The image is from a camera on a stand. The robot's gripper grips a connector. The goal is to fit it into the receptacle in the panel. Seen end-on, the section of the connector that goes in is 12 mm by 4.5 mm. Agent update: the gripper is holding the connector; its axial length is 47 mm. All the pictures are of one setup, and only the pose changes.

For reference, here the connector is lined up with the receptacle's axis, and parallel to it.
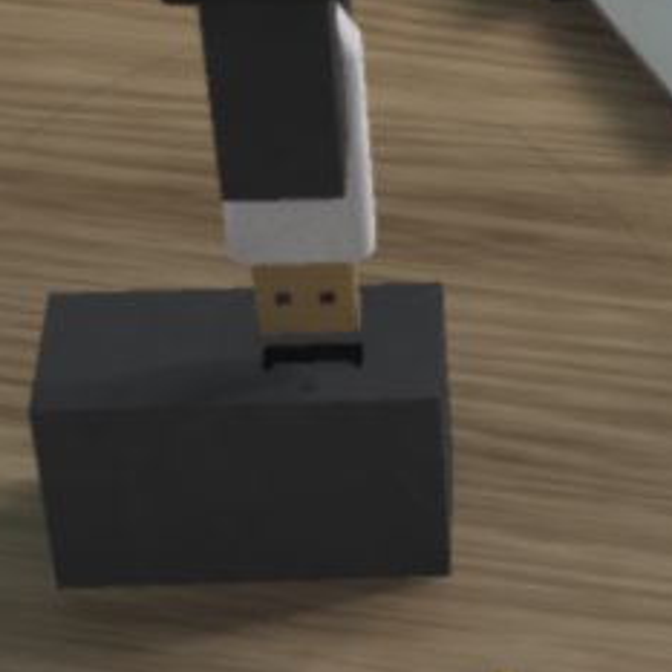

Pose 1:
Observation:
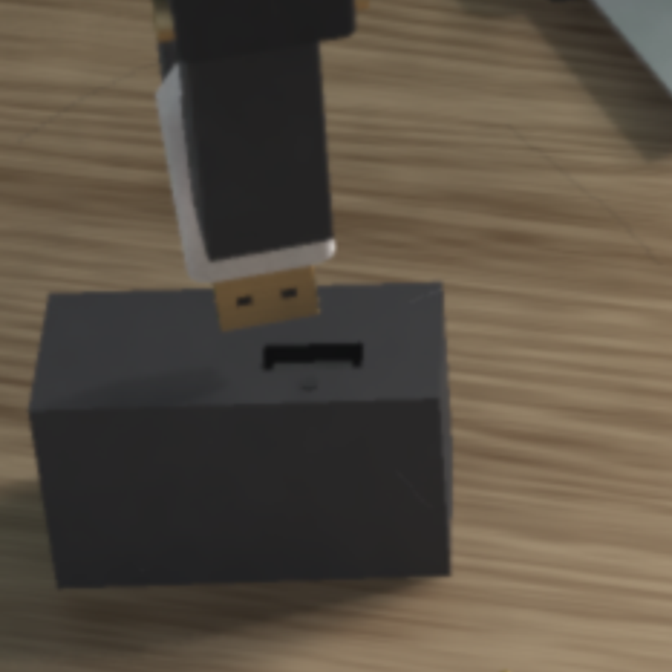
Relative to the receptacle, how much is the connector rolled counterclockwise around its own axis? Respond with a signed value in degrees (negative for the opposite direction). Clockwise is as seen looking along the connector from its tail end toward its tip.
+11
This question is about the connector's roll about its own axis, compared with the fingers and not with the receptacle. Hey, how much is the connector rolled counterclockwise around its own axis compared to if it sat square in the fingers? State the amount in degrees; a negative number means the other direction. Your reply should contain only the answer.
-4
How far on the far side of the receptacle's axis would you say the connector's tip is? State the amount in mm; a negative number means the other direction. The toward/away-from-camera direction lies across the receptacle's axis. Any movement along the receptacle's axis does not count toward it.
-0.2
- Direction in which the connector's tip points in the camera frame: [-0.03, 0.62, 0.79]
